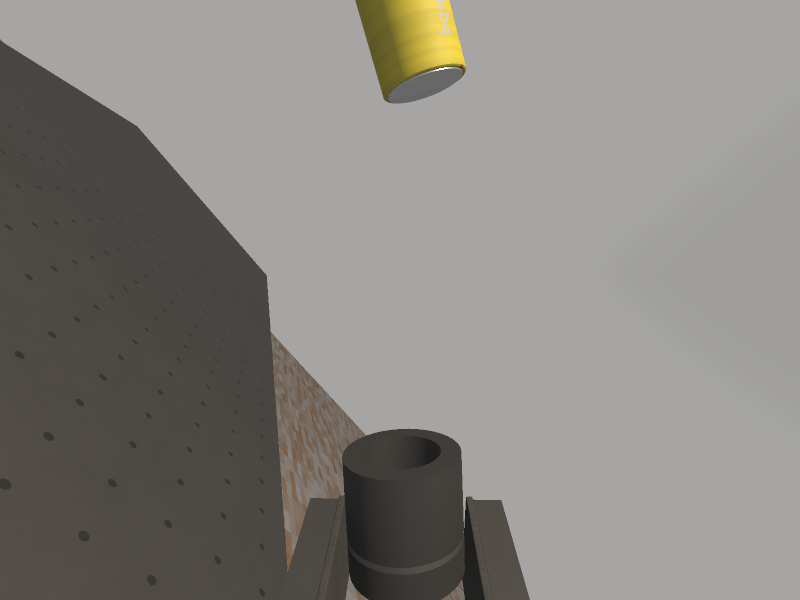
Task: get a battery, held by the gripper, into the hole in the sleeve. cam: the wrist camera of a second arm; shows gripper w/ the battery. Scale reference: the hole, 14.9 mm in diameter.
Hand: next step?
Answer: Tilt the battery's tail end 14° to the right and 6° further from the camera, pivoting on its leading end. Move the battery 6.9 mm to the left and 3.5 mm further from the camera. Then guide it straight in.

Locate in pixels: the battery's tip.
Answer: (425, 87)

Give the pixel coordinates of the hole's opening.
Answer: (401, 451)

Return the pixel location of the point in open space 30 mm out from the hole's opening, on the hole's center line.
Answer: (394, 294)

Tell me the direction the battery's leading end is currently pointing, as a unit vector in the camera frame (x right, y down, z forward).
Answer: [0.29, 0.94, 0.19]

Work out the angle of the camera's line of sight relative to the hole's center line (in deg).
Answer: 66

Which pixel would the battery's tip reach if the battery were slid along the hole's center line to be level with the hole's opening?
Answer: (439, 458)
